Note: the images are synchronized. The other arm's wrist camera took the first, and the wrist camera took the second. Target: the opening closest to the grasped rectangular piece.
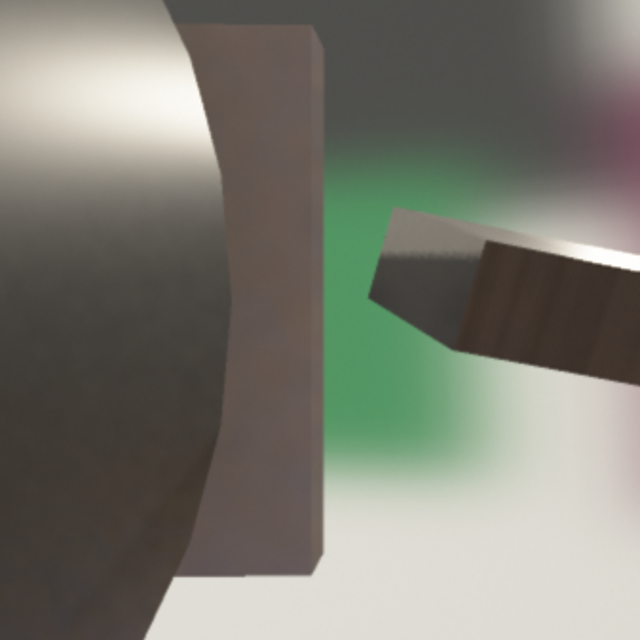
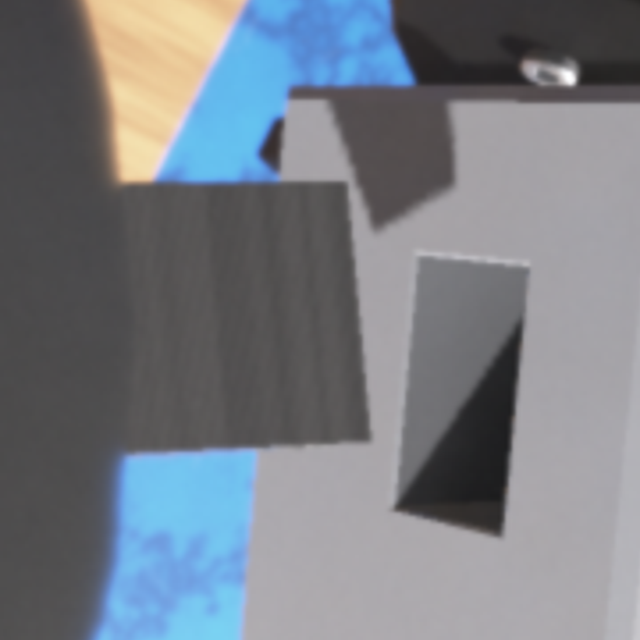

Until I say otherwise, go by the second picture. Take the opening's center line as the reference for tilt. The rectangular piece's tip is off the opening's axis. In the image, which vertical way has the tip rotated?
Up
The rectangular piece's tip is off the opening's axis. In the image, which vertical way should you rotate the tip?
Down
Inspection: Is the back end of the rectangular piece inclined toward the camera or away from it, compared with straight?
The back end is inclined 11° away from the camera.
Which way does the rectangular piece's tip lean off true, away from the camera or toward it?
Toward
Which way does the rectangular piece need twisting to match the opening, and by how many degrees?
Clockwise, 13°
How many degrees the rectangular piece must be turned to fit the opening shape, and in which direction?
13° clockwise
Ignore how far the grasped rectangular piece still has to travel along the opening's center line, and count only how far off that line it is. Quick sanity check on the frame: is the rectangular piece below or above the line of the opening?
Above
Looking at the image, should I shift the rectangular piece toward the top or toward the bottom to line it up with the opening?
Shift it toward the bottom of the image.
